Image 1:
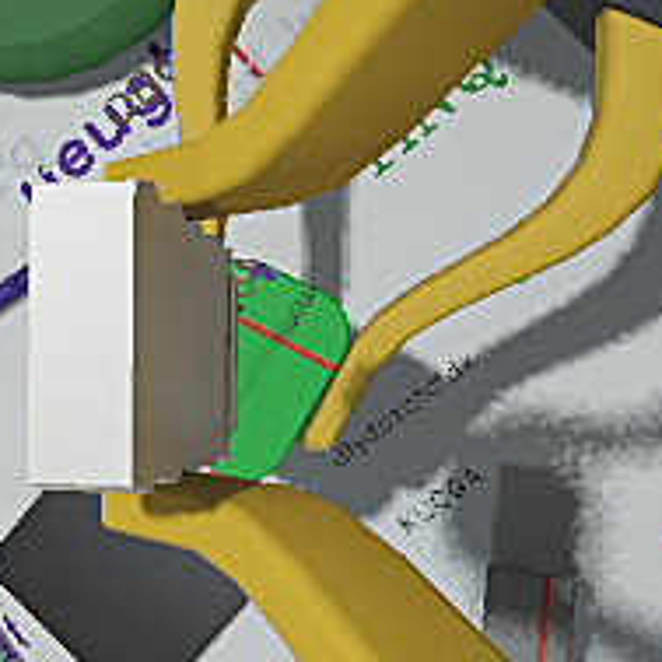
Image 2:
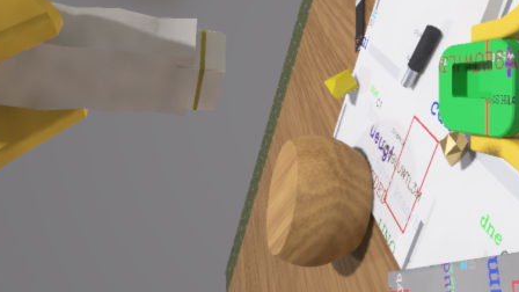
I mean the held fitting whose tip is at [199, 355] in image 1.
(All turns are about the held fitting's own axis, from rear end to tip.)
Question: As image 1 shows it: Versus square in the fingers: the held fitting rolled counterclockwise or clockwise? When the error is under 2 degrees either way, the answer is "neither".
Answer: neither
